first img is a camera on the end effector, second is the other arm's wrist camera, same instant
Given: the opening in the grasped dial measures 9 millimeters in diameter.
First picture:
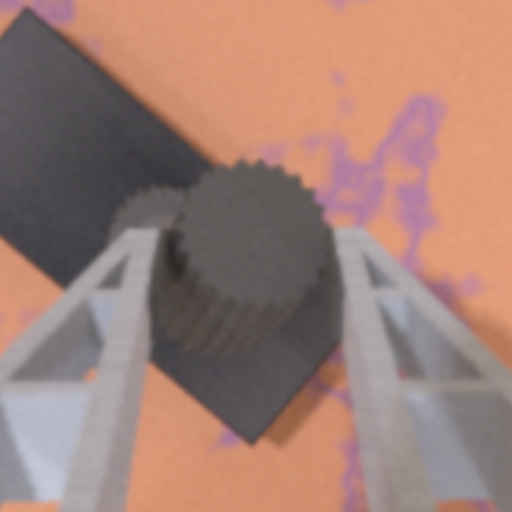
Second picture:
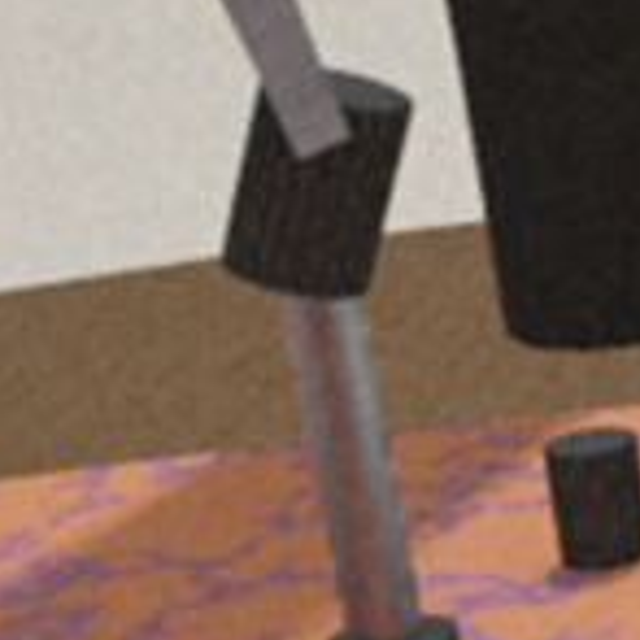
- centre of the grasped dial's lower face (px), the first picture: [217, 290]
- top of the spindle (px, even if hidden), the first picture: [173, 269]
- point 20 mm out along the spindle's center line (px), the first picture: [180, 287]
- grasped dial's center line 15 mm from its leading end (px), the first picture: [245, 247]
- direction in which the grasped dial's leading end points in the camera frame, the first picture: [-0.21, 0.32, 0.92]
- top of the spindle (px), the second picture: [319, 291]
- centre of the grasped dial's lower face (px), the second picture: [294, 273]
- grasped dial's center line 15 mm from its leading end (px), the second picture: [327, 133]
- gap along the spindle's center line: 3 mm
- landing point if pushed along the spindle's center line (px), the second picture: [300, 303]
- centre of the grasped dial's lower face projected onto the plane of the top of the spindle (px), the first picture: [215, 287]

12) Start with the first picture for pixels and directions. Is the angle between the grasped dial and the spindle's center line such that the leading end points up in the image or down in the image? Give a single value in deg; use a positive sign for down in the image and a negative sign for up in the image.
22.4

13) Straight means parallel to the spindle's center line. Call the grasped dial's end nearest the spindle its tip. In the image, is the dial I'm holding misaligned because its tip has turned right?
No

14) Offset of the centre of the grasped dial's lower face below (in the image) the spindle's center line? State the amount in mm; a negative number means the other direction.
2

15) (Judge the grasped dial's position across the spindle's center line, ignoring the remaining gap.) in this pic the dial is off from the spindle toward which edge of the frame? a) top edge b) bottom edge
b

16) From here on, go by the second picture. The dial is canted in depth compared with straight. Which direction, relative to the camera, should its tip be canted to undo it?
Toward the camera

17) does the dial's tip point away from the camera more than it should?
yes

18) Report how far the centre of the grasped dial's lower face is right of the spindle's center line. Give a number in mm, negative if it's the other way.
-2

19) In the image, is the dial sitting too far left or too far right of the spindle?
Left
